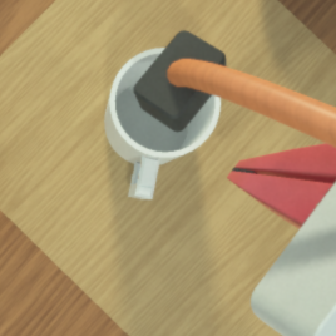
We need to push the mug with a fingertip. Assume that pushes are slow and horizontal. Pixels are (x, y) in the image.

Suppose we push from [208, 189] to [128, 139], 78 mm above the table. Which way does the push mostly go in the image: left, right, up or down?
left

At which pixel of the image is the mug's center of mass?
[153, 122]

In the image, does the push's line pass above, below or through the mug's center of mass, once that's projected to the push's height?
Below it

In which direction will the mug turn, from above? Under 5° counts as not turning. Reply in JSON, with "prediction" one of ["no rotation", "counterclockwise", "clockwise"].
{"prediction": "clockwise"}
